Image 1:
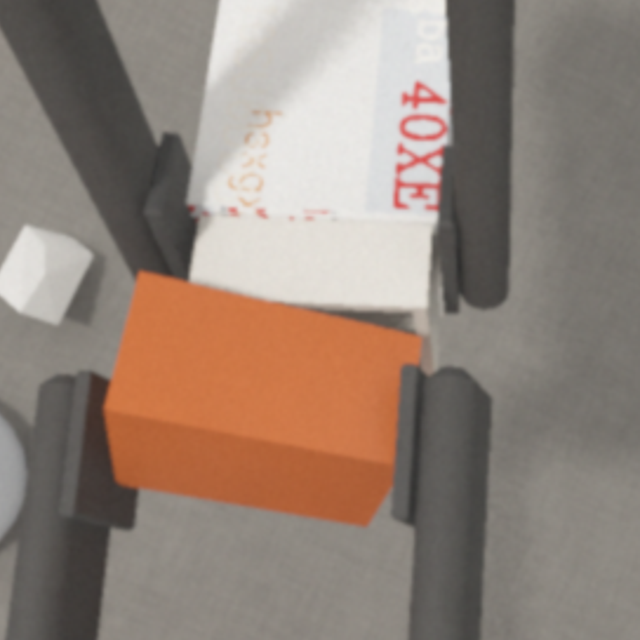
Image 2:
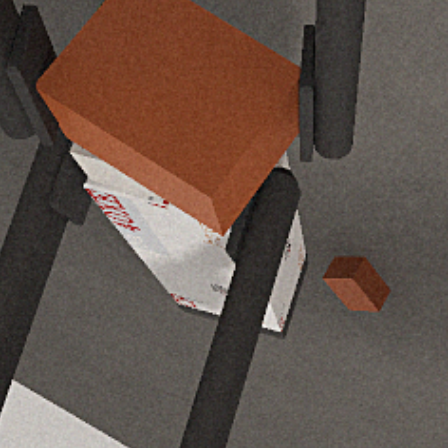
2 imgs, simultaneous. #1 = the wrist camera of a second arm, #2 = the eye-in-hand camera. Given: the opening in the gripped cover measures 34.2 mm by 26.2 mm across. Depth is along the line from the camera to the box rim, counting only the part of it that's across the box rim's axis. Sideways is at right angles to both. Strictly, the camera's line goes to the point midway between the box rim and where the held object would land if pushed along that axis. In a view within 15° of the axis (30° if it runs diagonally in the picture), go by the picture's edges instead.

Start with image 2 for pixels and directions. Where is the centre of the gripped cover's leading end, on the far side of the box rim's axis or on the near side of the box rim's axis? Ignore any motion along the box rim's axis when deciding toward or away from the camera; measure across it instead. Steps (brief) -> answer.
Image 2: leading end at [188, 130], box rim at [167, 118]
Image 1: leading end at [277, 350], box rim at [322, 345]
Let g be the gap along the axis, d the offset away from image 2's camera, and s the offset to the right in image 2
s ≈ 2.8 mm
In image 2 it looks -3.7 mm out along the axis: 0.52 g + 0.85 d - 0.01 s = -3.7
In image 1 it looks 1.6 mm out along the axis: 0.89 g + 0.28 d + 0.37 s = 1.6
Solving: g = 2.5 mm, d = -5.8 mm
Answer: near side
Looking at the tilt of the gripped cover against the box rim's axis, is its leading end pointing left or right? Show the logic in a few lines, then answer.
Leading end at [188, 130]
10 mm back along its center line: [180, 105]
If it were straight, that would be at [177, 104]
The difference has a component of 2.4 px right
At about 5.42 px/mm, that's 2.4 / 5.42 = 0.4 mm
Its tail end leans asin(0.4 / 10) = 2° that way, so its leading end points left
Answer: left
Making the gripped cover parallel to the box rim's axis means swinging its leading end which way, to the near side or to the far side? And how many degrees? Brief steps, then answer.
Leading end at [188, 130]
10 mm back along its center line: [180, 105]
If it were straight, that would be at [177, 104]
The difference has a component of 2.0 px to the near side
At about 4.82 px/mm, that's 2.0 / 4.82 = 0.4 mm
Its tail end leans asin(0.4 / 10) = 2° that way, so its leading end points to the far side
Answer: near side, 2°
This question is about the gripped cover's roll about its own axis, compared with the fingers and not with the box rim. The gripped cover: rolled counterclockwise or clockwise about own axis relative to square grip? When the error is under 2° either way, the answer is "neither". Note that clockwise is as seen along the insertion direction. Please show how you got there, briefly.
Across its leading end, its midline runs from [144, 187] to [230, 76]
Square in the fingers, that would run from [181, 199] to [195, 65]
So it's rolled about 30° clockwise
Answer: clockwise
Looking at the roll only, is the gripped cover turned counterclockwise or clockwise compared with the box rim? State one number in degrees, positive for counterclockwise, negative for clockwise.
-17
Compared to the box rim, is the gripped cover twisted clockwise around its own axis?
yes
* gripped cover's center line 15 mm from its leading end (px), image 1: [259, 444]
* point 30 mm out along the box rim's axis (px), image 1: [302, 536]
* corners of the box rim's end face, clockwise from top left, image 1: [187, 297], [426, 307], [436, 386], [231, 378]
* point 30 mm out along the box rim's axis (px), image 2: [125, 28]
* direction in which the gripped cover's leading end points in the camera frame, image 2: [-0.06, 0.24, 0.97]
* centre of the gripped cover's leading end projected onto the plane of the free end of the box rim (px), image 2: [190, 136]
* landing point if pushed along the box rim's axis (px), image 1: [278, 335]
